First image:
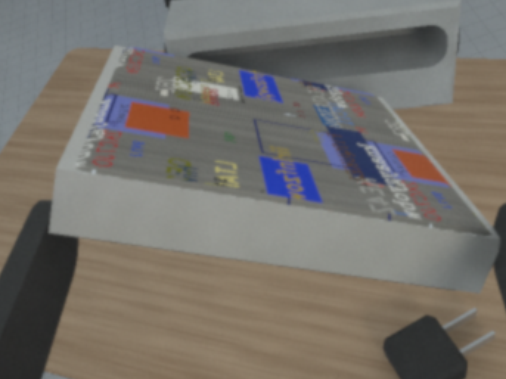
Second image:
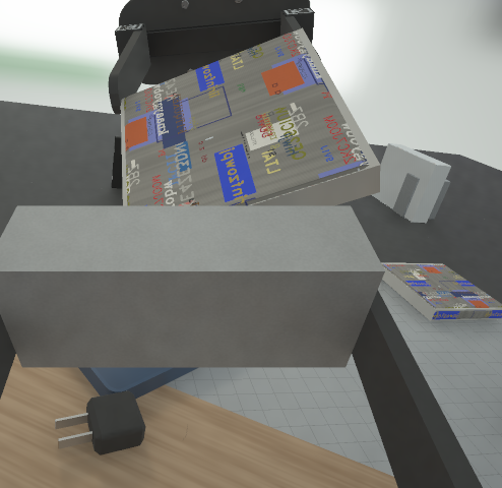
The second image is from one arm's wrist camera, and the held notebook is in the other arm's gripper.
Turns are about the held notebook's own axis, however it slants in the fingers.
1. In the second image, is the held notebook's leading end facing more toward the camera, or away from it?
toward

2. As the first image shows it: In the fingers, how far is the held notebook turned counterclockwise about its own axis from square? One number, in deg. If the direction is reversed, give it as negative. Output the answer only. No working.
-14

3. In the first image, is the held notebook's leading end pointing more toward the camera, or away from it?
away

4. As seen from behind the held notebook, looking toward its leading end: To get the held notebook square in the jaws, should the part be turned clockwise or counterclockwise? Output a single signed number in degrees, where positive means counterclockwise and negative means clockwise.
14
